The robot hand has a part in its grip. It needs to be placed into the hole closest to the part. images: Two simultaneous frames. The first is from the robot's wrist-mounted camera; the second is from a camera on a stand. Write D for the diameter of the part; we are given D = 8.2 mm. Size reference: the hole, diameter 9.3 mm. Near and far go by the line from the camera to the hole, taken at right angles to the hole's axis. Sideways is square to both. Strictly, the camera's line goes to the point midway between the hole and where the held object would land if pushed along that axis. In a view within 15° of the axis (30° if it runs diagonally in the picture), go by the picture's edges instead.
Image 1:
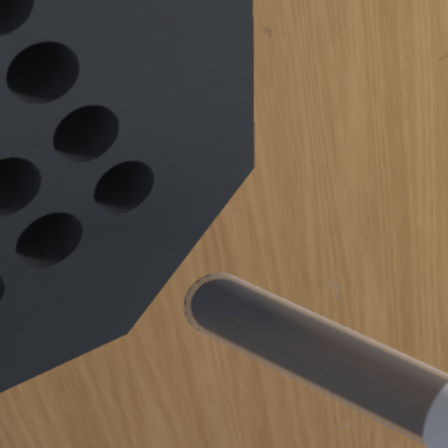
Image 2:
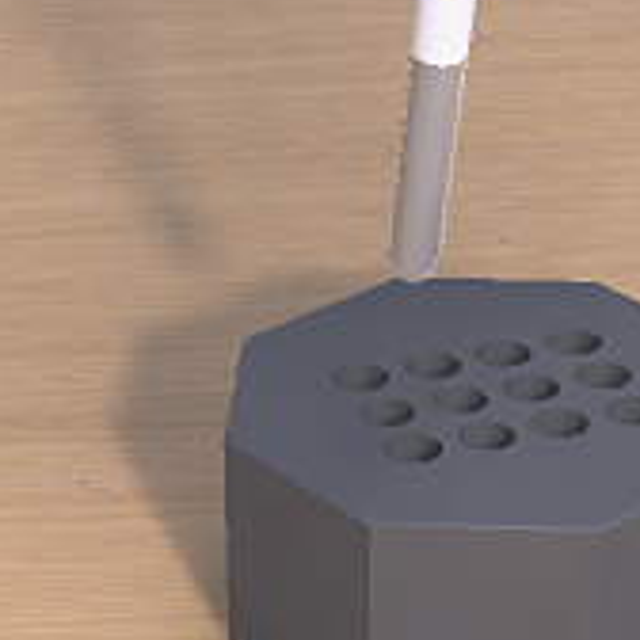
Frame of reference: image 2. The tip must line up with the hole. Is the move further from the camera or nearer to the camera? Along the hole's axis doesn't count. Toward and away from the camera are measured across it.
nearer
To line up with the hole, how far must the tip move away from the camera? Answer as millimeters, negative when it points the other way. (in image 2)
-4.2
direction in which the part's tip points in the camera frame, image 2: [-0.06, 0.74, 0.67]
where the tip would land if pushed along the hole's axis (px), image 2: [409, 435]
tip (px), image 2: [410, 276]
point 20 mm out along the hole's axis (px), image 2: [413, 334]
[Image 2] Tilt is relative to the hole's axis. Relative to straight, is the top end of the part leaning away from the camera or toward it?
It leans 12 degrees toward the camera.
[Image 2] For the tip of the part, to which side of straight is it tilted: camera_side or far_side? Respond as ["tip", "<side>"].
["tip", "far_side"]
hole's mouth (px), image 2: [412, 448]
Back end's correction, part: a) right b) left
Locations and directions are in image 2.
b
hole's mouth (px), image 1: [124, 187]
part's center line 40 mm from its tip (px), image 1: [433, 407]
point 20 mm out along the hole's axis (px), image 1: [193, 250]
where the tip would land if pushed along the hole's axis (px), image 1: [97, 200]
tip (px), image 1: [195, 293]
